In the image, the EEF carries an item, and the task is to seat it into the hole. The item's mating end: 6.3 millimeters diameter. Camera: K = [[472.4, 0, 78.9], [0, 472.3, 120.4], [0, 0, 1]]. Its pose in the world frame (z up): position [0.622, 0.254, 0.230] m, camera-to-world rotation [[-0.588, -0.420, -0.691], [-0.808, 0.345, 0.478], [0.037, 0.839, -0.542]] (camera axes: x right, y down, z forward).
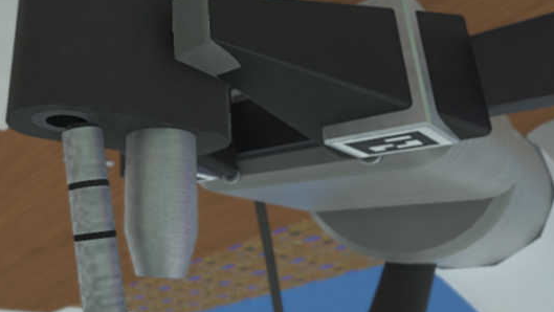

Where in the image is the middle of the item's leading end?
(81, 125)

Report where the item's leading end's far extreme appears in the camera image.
(80, 129)

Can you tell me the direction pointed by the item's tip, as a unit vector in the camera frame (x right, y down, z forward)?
[-0.12, -0.96, 0.24]

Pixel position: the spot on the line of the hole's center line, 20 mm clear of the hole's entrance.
(58, 252)

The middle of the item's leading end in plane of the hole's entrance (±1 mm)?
yes

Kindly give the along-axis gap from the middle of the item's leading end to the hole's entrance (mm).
0.6

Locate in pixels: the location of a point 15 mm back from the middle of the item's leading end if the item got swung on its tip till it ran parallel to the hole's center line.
(75, 222)

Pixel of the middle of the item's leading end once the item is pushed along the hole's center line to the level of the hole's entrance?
(81, 122)

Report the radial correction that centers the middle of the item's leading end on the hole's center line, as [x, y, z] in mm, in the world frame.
[1.5, 1.8, -0.2]

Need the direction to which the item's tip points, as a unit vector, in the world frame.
[0.31, -0.12, -0.94]

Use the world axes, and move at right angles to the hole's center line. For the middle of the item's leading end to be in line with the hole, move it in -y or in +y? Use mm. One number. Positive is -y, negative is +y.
-1.8

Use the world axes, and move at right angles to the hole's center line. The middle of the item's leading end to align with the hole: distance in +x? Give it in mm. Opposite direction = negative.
+1.5

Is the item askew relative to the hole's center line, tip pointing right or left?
left

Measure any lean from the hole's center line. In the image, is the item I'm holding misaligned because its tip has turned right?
No

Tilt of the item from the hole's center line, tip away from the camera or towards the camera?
towards

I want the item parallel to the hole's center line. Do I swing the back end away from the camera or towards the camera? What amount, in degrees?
4 deg towards
